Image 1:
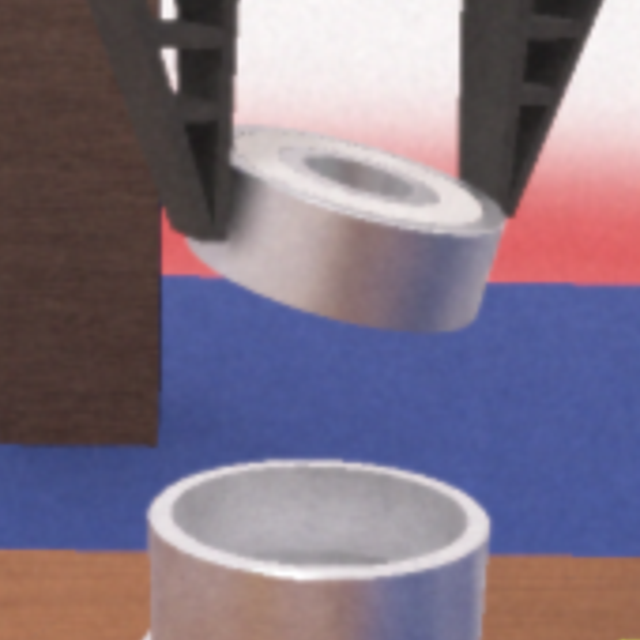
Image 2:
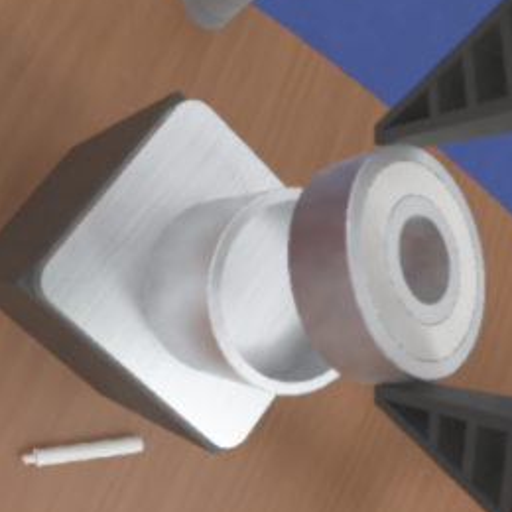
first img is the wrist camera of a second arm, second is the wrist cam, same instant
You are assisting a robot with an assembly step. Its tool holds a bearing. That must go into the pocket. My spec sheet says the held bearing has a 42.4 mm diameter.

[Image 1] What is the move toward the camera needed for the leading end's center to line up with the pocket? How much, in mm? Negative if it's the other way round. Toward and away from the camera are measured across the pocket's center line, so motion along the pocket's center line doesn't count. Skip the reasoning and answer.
8.8

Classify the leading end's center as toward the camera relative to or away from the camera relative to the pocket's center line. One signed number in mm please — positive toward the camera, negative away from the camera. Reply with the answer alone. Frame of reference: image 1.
-8.8

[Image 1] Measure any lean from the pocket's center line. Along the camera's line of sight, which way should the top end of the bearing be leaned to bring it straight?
Away from the camera

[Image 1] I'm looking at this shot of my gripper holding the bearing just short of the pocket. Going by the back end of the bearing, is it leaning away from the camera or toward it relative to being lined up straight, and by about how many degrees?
Toward the camera, 4°

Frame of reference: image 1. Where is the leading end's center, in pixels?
[332, 272]

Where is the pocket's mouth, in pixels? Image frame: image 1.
[319, 512]

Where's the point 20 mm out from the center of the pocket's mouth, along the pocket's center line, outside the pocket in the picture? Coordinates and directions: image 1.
[324, 377]

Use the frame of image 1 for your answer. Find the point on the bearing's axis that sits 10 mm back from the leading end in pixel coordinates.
[351, 204]

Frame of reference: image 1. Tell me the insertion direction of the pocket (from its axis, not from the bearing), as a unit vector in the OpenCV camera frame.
[-0.03, 0.92, 0.40]

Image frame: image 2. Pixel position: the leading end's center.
[366, 271]

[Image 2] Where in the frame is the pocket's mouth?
[300, 291]

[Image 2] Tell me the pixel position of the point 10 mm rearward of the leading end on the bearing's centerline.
[407, 263]

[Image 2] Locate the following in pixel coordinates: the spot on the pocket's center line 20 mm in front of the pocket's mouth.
[353, 294]

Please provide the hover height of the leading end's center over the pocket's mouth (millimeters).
32.8

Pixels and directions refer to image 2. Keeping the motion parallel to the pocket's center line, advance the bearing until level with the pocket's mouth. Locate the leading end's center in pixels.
[274, 270]

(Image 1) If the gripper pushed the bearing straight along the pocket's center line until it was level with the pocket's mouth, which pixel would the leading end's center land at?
[323, 492]

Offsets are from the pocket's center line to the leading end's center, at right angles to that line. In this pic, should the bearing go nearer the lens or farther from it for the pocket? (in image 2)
Farther
